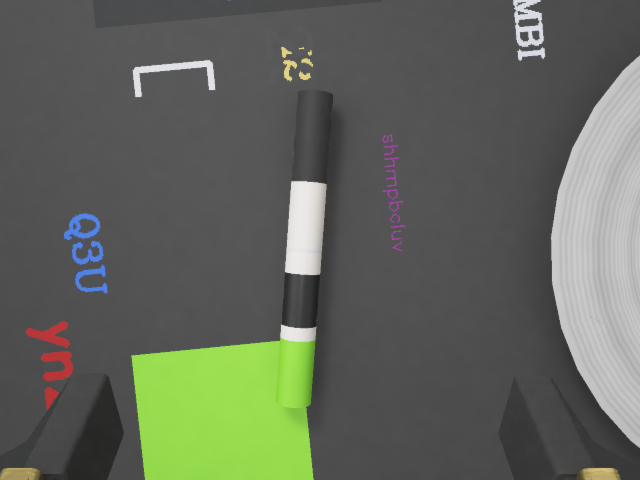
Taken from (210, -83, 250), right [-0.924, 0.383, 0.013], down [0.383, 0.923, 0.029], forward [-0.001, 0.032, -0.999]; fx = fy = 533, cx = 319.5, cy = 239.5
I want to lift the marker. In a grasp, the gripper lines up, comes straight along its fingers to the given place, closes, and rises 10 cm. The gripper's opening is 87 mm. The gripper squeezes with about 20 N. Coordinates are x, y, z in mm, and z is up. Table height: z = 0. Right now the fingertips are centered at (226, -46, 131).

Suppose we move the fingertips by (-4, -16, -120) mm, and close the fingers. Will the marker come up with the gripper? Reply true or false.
true

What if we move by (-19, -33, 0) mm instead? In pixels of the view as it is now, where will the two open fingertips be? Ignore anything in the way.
(137, 237) and (527, 239)
